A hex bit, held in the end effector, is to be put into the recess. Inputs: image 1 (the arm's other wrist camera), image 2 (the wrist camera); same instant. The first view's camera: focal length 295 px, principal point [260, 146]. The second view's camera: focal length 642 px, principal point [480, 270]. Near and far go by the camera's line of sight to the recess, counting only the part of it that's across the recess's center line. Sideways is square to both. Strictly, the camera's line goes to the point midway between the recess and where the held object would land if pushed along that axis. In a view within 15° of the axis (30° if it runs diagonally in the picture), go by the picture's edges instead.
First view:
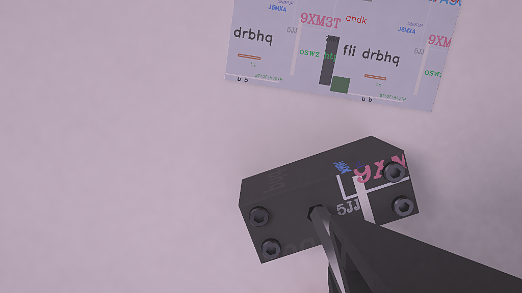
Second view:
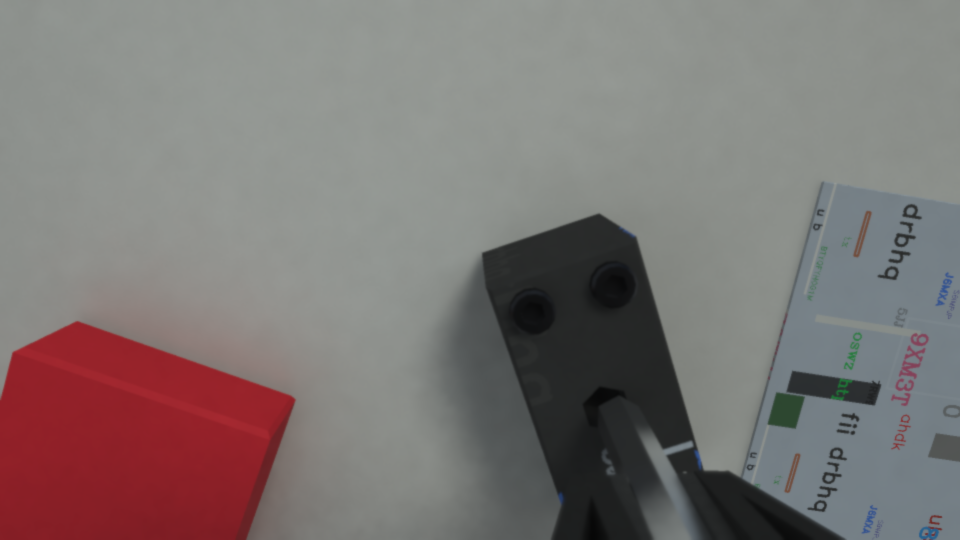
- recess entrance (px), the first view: [317, 214]
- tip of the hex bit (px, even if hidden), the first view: [319, 214]
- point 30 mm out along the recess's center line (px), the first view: [343, 268]
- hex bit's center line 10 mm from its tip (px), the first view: [327, 229]
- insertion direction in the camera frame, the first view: [-0.02, -0.21, 0.98]
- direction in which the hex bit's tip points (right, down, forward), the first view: [-0.03, -0.23, 0.97]
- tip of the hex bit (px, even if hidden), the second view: [617, 415]
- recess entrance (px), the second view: [606, 408]
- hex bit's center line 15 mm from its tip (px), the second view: [641, 466]
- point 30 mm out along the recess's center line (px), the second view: [663, 523]
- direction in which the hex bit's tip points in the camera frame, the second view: [0.00, -0.22, 0.97]
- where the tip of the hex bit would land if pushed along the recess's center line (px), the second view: [614, 409]
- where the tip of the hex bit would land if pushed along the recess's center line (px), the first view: [318, 211]
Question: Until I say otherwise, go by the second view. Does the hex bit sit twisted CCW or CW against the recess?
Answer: It sits twisted 18.1° CW.
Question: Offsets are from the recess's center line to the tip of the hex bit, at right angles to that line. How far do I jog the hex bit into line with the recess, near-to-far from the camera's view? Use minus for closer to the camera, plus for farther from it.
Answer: -0.6 mm
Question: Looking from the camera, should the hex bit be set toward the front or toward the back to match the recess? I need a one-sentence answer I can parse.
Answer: It should be set toward the front.
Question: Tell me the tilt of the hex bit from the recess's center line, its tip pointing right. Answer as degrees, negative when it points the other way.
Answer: +1.3
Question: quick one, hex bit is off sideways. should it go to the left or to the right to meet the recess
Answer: to the left
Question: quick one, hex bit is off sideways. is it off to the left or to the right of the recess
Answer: to the right
